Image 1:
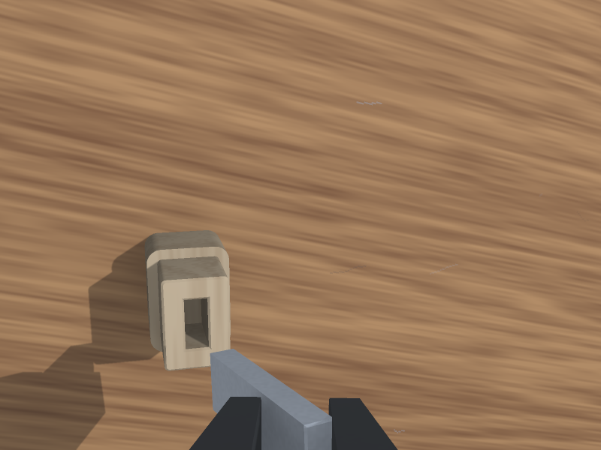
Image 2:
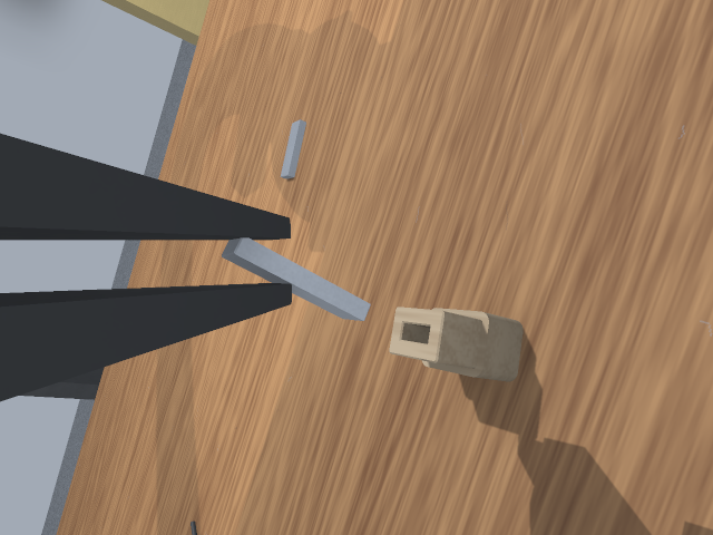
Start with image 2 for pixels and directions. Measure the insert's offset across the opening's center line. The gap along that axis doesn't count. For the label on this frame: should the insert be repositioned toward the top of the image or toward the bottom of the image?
Bottom

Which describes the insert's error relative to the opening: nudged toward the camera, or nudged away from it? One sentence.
It's nudged toward the camera.

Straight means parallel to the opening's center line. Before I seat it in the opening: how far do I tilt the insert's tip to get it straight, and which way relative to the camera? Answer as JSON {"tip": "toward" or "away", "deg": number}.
{"tip": "away", "deg": 6}

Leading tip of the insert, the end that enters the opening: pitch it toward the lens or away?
Away

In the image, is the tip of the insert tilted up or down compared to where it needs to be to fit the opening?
down
